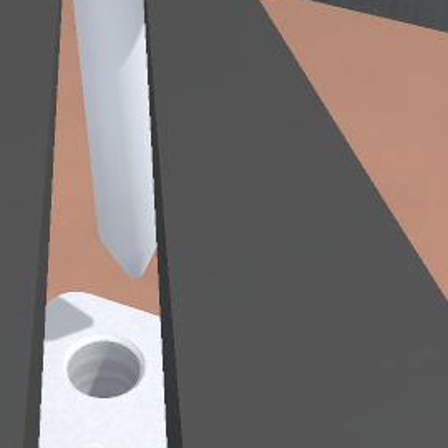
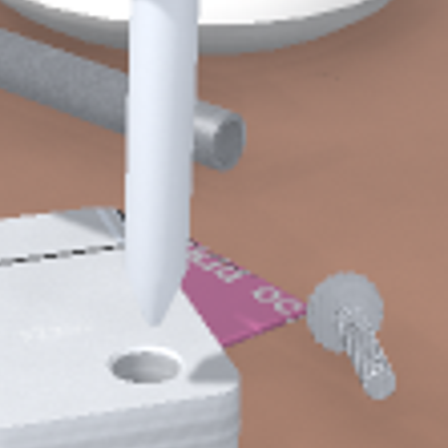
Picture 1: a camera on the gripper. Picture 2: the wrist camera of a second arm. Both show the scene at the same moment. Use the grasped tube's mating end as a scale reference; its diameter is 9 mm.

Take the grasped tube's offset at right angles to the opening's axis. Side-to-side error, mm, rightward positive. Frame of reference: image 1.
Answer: 4.3 mm
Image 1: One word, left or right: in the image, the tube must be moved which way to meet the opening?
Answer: left
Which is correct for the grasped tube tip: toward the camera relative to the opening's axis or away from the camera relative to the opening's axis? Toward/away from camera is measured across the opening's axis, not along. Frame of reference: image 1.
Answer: away
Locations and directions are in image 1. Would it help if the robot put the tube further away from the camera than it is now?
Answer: No
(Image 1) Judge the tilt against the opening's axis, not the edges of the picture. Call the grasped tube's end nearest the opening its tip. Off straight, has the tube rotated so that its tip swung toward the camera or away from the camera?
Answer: Away from the camera
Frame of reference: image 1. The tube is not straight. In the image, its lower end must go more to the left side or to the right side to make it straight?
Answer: left
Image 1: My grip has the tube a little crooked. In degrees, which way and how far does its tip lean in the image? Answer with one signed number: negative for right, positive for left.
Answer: -5°
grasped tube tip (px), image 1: (135, 272)
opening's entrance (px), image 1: (103, 365)
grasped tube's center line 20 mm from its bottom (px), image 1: (124, 161)
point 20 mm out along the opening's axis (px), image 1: (103, 253)
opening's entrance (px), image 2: (146, 364)
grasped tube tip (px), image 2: (153, 322)
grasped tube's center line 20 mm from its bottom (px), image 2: (158, 181)
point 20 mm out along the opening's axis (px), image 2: (146, 235)
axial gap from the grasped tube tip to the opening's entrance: 10.7 mm
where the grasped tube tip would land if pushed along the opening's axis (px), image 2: (153, 390)
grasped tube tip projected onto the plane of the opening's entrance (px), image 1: (134, 329)
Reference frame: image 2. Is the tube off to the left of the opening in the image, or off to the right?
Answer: It's off to the right.
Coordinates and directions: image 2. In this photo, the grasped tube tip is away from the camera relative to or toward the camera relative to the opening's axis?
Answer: toward
